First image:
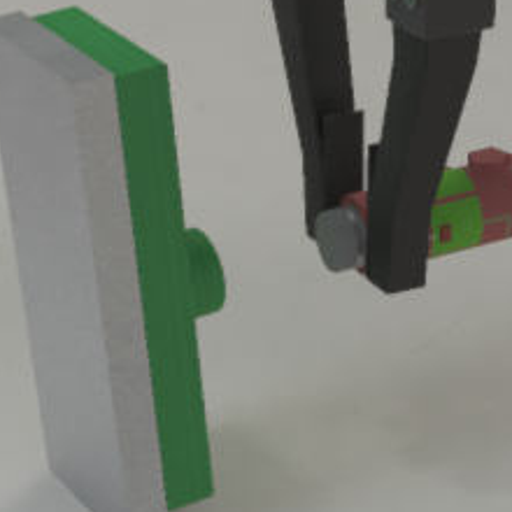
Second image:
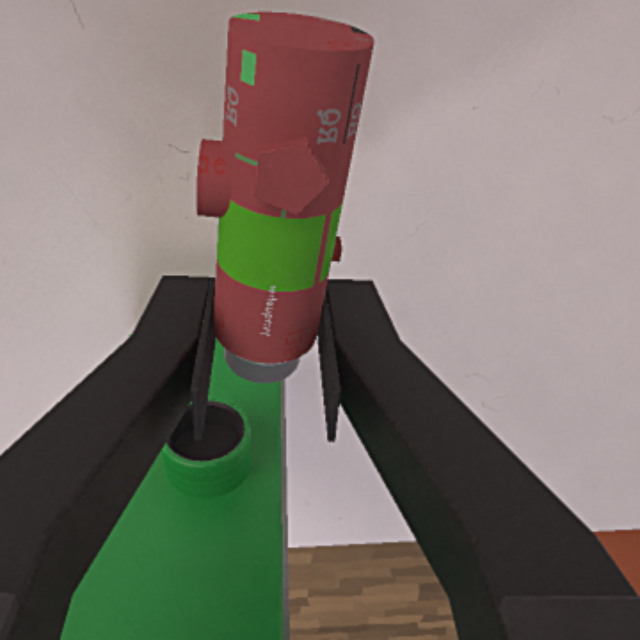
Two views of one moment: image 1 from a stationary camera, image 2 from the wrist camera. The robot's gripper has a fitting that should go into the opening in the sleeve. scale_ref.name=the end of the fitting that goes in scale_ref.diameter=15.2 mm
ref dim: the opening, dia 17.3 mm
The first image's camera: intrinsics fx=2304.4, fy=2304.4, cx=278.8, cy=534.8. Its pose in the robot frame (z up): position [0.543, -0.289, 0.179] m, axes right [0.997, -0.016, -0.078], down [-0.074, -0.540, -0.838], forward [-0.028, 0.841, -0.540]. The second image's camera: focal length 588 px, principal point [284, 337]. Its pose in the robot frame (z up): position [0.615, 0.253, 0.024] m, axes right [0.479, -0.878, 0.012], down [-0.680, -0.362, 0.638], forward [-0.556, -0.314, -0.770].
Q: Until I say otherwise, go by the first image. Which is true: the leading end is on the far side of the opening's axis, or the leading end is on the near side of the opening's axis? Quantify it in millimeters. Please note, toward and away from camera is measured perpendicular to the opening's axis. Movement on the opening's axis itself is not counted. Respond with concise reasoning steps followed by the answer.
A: The first image: leading end at [326, 243], opening at [206, 269]
The second image: leading end at [261, 358], opening at [205, 429]
Let g be the gap along the axis, d the offset away from the first image's camera, and s the offset downward in the first image
s ≈ 2.7 mm
In the first image it looks 29.8 mm out along the axis: 0.93 g - 0.38 d = 29.8
In the second image it looks 12.8 mm across the axis (right is positive): -0.78 d + 0.62 s = 12.8
Solving: g = 26.2 mm, d = -14.3 mm
Final answer: 14.3 mm to the near side

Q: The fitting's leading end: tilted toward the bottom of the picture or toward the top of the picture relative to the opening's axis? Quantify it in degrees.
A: 3 deg up

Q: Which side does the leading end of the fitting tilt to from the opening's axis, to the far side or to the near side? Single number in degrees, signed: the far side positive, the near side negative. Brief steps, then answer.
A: Leading end at [326, 243]
50 mm back along its center line: [510, 196]
If it were straight, that would be at [499, 188]
The difference has a component of 9.3 px to the near side
At about 2.01 px/mm, that's 9.3 / 2.01 = 4.6 mm
Its tail end leans asin(4.6 / 50) = 5° that way, so its leading end points to the far side
Final answer: 5
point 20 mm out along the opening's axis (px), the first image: [277, 246]
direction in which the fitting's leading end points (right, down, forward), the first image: [-0.92, 0.27, -0.29]
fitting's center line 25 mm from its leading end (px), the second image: [274, 252]
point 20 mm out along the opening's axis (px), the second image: [197, 367]
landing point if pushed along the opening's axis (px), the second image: [263, 443]
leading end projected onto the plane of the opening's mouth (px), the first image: [230, 273]
